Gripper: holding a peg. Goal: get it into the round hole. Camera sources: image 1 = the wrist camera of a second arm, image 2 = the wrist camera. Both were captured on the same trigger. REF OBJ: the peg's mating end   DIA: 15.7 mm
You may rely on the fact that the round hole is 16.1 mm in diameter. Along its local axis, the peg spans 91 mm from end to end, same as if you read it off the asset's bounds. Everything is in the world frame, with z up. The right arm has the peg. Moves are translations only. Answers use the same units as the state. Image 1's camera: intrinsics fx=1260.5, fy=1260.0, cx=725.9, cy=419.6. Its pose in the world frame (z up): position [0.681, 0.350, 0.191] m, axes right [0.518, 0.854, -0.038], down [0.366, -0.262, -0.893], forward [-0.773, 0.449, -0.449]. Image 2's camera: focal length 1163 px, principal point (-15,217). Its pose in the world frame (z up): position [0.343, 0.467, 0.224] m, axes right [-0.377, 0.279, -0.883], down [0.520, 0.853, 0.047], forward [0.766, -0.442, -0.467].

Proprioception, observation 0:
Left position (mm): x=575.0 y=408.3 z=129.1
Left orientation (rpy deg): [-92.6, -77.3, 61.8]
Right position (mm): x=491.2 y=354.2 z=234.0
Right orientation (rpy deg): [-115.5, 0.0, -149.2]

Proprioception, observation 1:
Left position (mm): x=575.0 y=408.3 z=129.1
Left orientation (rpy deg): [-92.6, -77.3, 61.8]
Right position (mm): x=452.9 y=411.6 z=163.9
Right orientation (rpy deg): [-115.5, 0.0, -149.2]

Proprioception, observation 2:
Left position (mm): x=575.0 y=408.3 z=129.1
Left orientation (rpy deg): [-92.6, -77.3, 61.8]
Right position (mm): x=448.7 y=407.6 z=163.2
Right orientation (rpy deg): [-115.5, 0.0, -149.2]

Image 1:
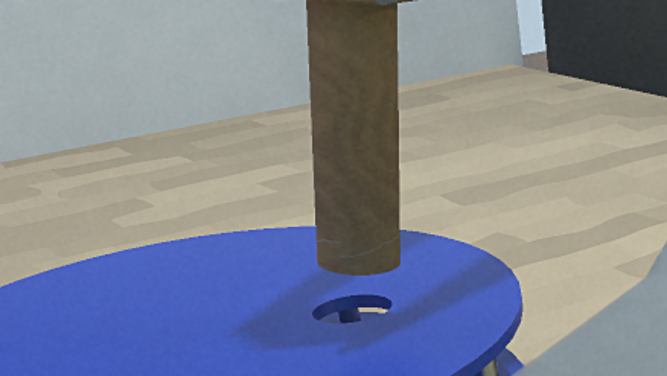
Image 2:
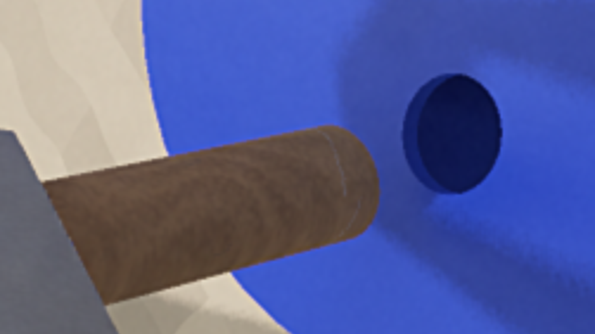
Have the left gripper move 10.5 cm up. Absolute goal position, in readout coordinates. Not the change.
x=575.0 y=408.3 z=234.1
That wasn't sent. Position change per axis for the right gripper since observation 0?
x=-42.5 y=53.4 z=-70.8
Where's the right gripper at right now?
x=448.7 y=407.6 z=163.2
